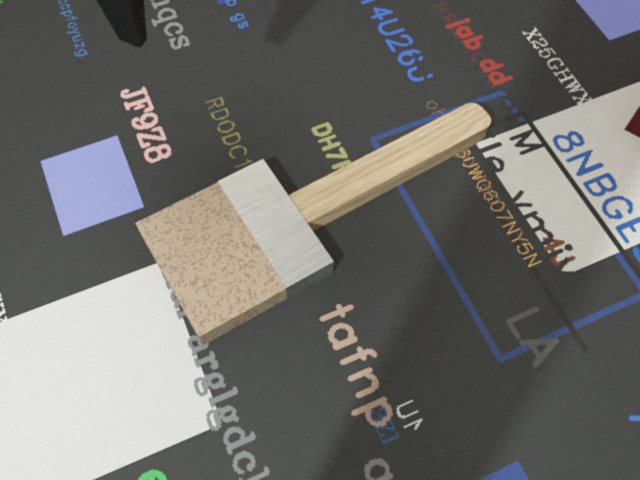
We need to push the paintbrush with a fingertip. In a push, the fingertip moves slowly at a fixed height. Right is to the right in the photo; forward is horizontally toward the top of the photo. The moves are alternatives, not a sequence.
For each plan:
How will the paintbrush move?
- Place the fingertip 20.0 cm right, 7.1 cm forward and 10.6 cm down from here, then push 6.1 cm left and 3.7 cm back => It slides along with almost no turn.
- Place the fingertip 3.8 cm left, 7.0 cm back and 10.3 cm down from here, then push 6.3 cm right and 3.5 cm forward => It slides along with almost no turn.
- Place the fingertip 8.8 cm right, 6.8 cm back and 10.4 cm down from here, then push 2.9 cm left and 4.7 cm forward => It slides along with almost no turn.
